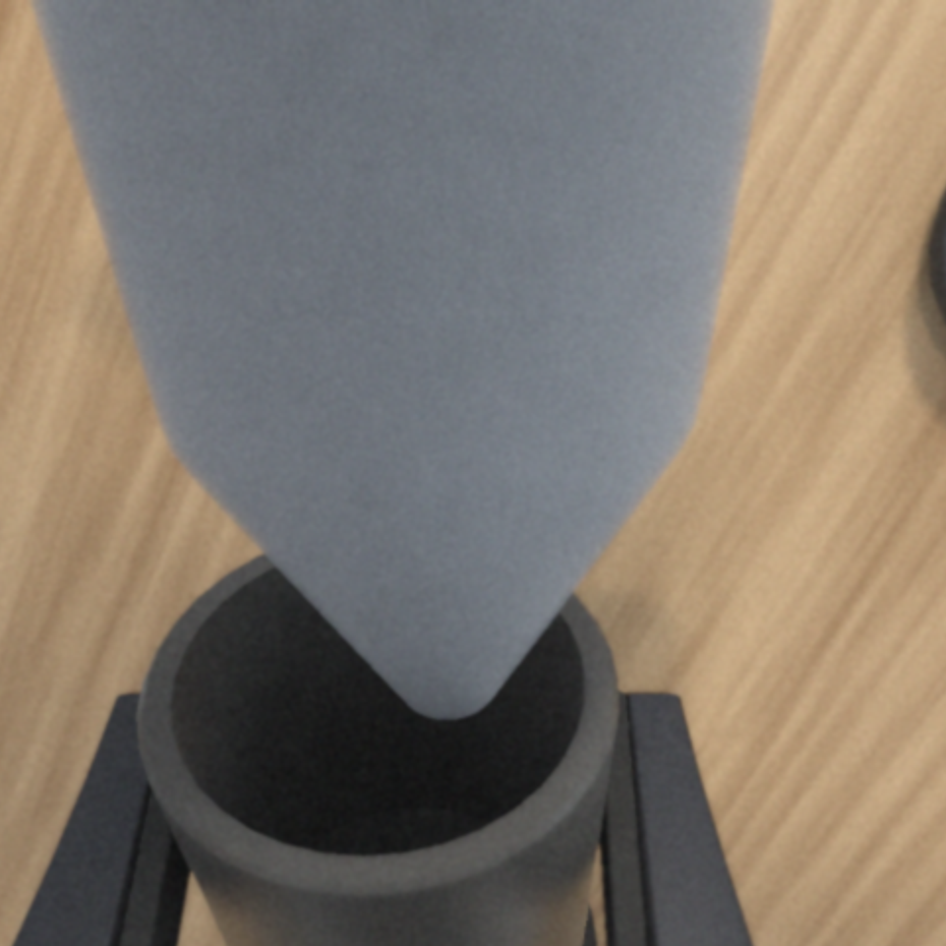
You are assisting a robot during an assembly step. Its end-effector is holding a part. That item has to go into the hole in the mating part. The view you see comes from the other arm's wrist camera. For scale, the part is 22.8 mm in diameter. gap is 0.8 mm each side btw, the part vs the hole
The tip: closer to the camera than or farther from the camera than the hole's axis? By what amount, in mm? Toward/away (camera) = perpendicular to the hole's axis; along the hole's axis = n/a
1 mm closer
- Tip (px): [448, 681]
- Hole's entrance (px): [380, 677]
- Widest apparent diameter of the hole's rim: 415 px
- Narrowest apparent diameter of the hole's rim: 314 px
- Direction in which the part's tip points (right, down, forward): [0.00, 0.63, 0.78]
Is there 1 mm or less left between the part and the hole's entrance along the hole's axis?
Yes
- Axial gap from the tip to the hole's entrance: 1 mm
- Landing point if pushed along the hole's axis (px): [448, 687]
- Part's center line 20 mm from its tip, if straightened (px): [431, 380]
